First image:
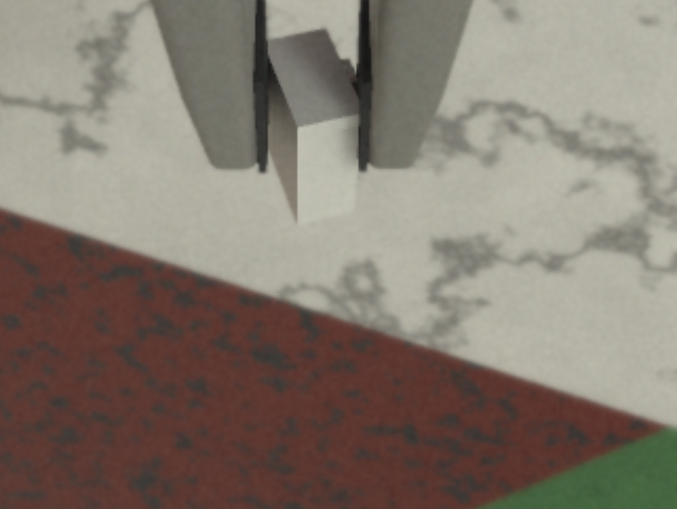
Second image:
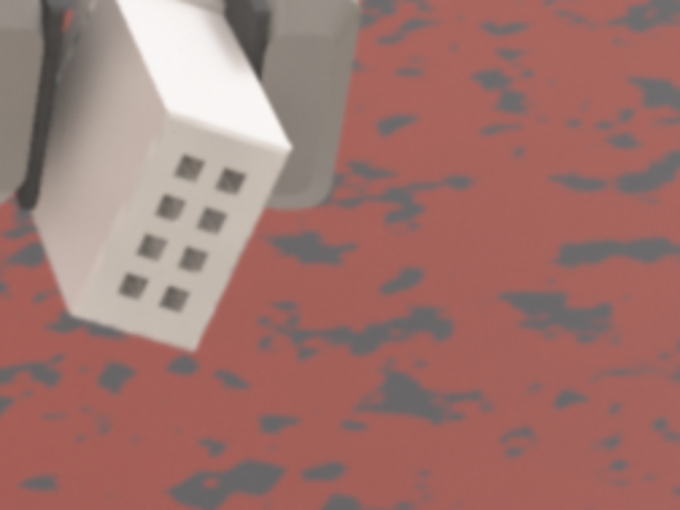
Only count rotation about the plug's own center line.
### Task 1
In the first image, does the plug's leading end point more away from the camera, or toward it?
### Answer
Away
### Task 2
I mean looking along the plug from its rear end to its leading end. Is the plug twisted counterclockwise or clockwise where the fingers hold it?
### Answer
Counterclockwise
